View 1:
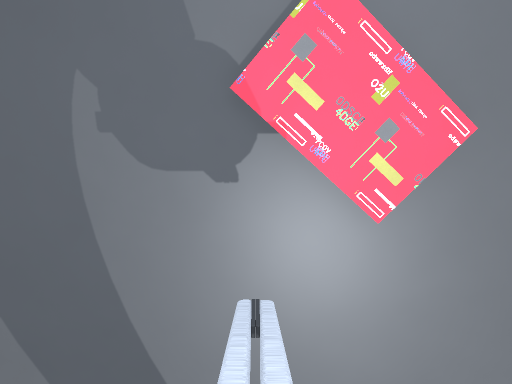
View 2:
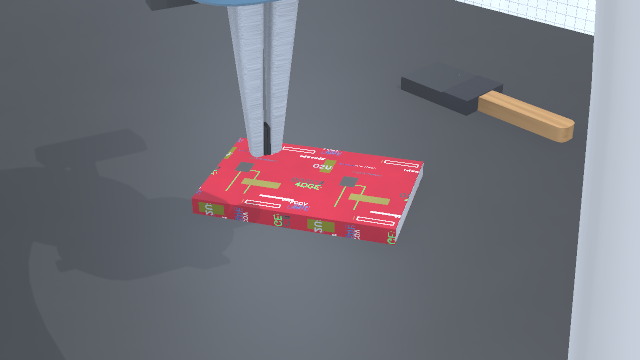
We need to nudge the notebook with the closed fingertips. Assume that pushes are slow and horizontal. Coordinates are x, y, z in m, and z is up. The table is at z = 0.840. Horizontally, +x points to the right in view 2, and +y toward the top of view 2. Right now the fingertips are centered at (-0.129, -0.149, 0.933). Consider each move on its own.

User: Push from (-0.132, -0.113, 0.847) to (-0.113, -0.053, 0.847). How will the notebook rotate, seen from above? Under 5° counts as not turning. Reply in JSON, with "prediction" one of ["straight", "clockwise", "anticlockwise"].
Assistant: {"prediction": "straight"}

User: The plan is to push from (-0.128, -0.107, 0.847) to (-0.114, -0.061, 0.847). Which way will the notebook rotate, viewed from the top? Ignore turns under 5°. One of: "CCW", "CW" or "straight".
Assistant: straight

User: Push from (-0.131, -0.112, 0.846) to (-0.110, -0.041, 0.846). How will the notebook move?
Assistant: It slides along with almost no turn.

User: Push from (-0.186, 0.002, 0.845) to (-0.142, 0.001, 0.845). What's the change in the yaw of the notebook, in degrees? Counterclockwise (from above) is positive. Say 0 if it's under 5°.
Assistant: -13

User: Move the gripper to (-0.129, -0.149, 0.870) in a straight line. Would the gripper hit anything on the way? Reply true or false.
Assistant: false

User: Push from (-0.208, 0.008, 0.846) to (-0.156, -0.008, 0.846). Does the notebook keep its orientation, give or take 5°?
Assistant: Yes.
